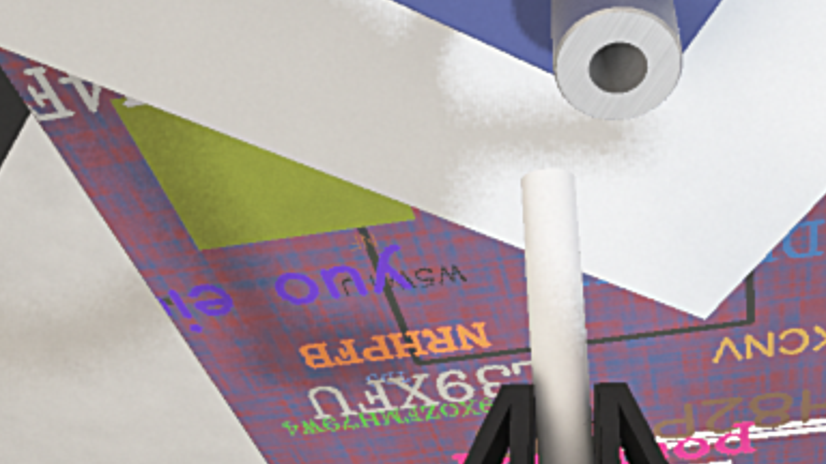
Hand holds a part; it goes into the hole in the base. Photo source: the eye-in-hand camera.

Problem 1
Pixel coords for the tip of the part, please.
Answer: (547, 178)
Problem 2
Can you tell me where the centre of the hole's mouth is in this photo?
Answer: (618, 68)
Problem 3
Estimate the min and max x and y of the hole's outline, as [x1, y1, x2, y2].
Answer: [588, 42, 647, 93]
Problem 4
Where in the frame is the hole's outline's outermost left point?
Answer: (588, 70)
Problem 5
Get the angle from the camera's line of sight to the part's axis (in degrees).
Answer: 71 degrees
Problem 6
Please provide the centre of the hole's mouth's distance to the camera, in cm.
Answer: 12.9 cm
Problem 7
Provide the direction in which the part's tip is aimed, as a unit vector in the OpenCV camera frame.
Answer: [-0.06, -0.98, 0.17]
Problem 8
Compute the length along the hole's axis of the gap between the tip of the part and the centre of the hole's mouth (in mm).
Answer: 3.9 mm
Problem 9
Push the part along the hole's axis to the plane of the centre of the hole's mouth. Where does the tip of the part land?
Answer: (547, 159)
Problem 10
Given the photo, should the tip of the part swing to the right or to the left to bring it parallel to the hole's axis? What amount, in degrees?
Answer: Right, 1 degree
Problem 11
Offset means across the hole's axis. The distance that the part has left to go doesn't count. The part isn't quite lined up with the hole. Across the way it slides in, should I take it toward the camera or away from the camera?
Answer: toward
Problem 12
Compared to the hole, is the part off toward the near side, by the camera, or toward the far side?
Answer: Toward the far side, 13.4 mm.
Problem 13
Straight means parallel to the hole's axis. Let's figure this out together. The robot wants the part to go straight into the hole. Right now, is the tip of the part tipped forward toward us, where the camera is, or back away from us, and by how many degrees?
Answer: Forward toward us, 32 degrees.
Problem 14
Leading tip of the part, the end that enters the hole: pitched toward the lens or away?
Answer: Toward the lens
